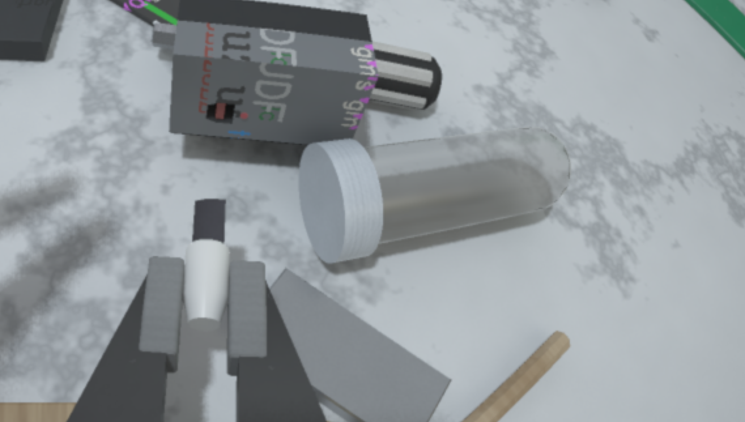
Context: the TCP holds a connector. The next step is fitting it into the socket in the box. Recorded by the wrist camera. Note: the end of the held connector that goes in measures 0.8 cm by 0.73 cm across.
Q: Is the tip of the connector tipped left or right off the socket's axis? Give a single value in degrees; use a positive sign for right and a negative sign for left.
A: 0
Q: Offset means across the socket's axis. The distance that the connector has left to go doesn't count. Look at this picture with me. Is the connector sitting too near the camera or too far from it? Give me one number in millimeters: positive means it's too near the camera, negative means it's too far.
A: +3.0 mm
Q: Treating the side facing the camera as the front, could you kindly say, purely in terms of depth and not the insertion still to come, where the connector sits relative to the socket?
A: In front of it
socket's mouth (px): [220, 113]
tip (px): [209, 207]
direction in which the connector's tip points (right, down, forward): [0.02, -0.82, 0.58]
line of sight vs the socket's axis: 48°
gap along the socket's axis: 32.8 mm
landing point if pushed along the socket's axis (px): [215, 105]
